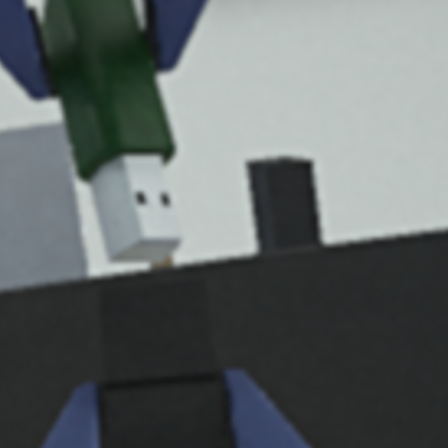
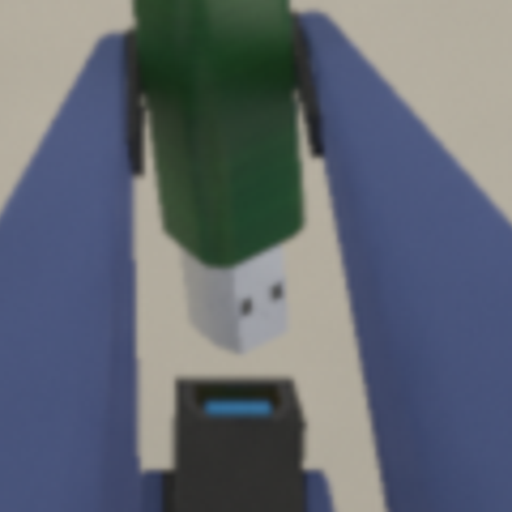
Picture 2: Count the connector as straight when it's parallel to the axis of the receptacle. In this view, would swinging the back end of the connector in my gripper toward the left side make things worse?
Yes

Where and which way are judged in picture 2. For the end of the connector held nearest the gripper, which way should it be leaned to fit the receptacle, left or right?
right

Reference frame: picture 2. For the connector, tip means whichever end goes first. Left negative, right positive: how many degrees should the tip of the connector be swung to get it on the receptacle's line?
-6°

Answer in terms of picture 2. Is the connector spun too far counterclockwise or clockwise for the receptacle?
Counterclockwise

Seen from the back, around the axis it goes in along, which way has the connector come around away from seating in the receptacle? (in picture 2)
Counterclockwise

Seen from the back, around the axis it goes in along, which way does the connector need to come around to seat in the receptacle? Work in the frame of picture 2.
Clockwise

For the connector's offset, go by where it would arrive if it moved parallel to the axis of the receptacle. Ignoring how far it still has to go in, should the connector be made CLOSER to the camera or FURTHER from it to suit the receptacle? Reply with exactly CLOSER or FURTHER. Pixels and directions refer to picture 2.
FURTHER

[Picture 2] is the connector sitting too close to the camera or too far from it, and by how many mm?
too close to the camera, 1 mm

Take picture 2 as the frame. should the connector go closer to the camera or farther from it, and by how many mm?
farther from the camera, 1 mm

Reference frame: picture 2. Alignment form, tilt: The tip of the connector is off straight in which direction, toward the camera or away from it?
The tip is off straight by 20° away from the camera.

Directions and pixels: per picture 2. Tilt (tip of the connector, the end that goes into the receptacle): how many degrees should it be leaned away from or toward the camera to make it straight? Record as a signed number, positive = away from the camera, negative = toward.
-20°
